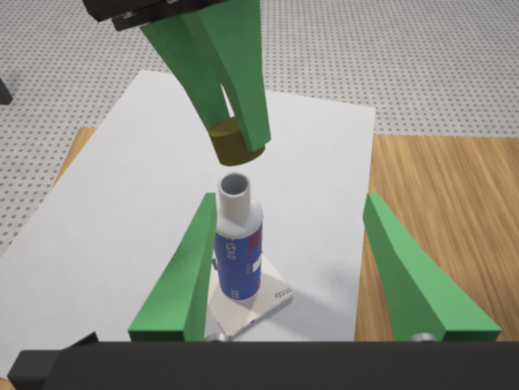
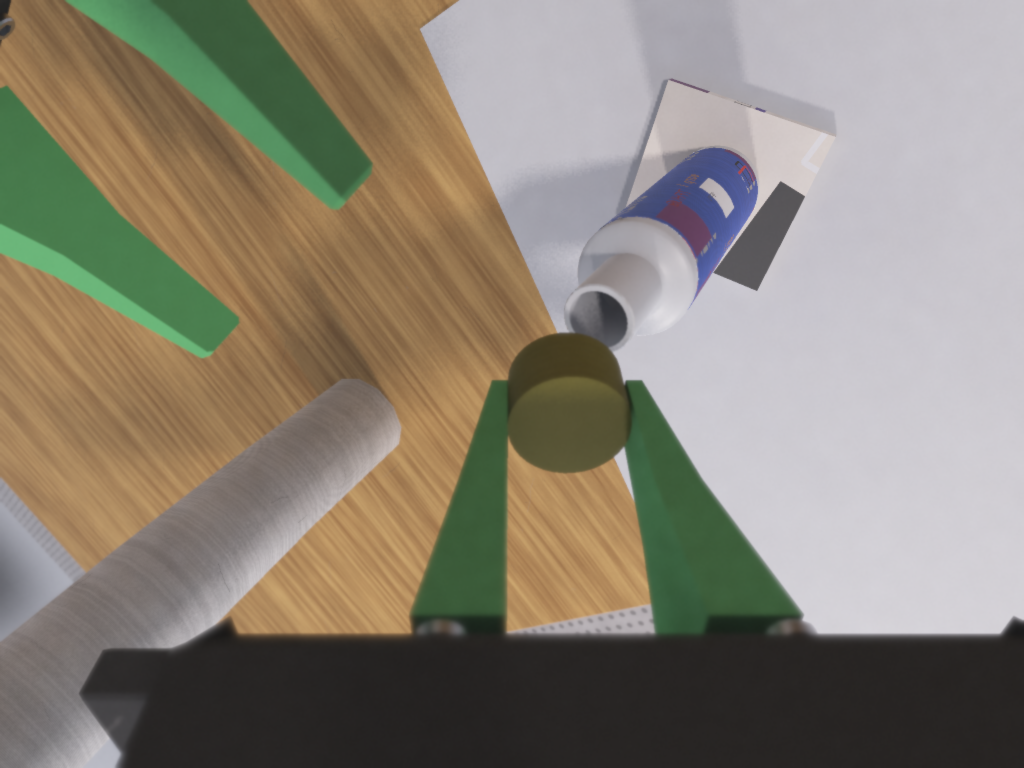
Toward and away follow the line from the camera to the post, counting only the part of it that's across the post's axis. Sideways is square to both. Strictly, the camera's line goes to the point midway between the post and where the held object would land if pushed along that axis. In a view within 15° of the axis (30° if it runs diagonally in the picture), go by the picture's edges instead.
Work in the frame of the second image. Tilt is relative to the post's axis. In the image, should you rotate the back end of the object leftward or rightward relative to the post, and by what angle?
Leftward, 25°
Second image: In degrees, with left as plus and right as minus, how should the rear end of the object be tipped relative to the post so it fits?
+25°
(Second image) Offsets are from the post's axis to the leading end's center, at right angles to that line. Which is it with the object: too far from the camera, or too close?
Too far from the camera, 5.1 mm.
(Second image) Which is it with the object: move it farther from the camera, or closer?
Move it closer to the camera, 5.1 mm.
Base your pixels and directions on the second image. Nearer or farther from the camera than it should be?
farther
